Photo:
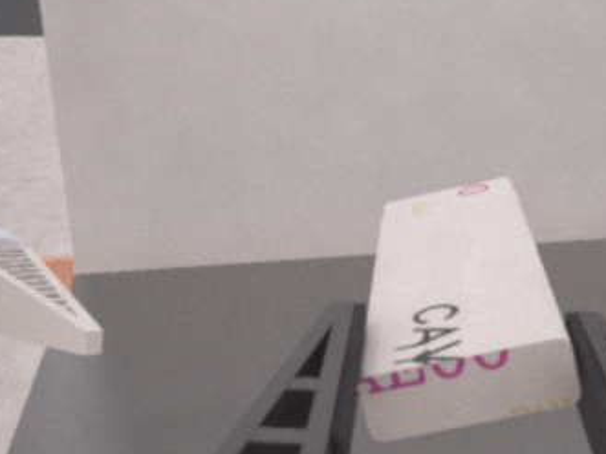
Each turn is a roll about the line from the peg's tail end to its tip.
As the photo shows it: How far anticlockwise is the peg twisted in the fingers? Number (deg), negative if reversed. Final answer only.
16

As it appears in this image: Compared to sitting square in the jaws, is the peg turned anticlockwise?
Yes

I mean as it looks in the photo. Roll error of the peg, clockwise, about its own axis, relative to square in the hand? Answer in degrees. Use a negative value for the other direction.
-16
